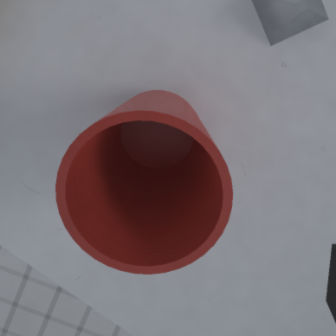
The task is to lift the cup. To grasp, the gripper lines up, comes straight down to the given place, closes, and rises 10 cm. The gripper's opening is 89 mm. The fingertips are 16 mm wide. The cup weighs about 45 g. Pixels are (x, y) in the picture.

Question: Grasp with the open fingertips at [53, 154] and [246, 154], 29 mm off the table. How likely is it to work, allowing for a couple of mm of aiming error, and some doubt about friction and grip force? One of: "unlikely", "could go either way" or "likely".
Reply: likely
